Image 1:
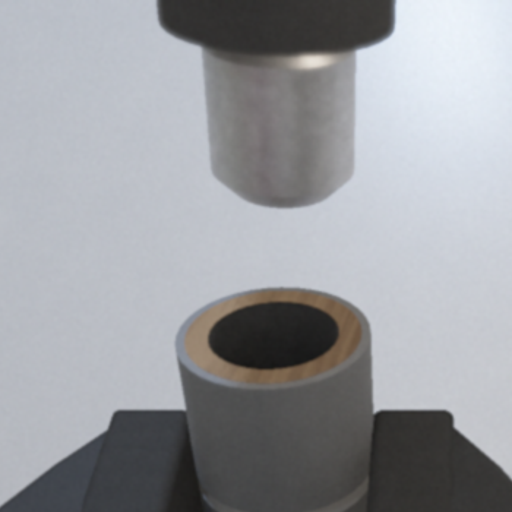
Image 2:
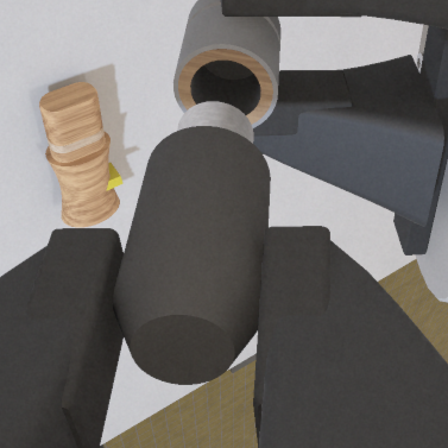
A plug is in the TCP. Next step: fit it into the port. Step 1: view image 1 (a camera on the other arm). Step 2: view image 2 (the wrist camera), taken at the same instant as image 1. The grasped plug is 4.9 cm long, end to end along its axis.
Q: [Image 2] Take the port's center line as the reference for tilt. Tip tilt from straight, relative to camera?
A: 3° away from the camera.
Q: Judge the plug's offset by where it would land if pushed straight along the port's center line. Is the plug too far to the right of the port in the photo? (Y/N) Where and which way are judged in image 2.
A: N
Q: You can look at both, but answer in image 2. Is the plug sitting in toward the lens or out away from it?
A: in
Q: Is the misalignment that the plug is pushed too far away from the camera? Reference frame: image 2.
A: No
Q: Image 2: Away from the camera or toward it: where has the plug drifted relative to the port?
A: Toward it
